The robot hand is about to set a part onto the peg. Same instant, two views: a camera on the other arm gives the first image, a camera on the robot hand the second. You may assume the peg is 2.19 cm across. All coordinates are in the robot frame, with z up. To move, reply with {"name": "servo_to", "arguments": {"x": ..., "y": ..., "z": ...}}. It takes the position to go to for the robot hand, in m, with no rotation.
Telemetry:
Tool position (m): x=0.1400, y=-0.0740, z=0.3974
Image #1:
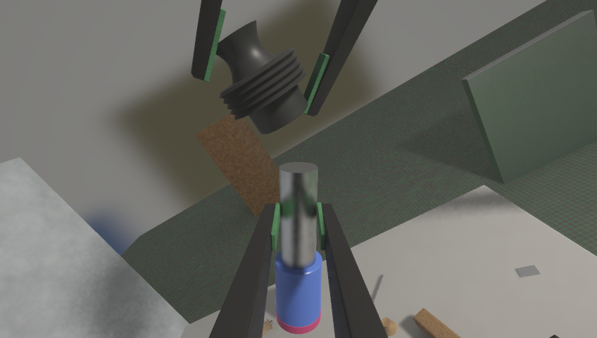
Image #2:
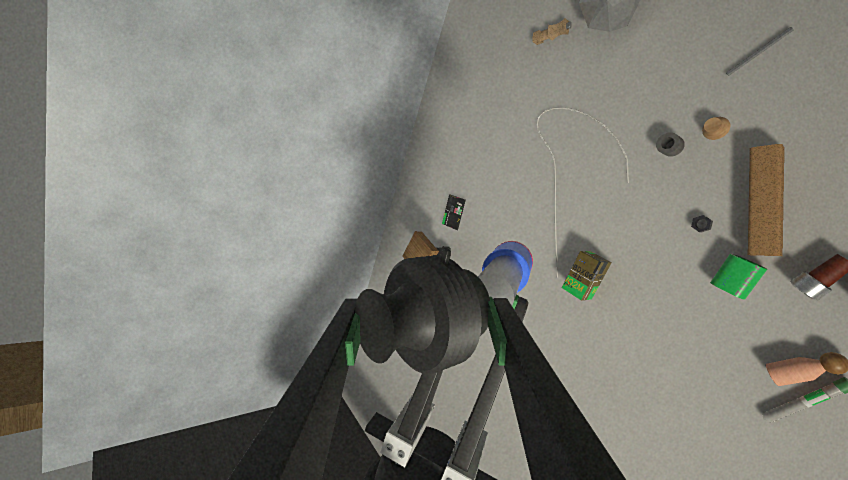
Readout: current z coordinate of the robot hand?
0.3974
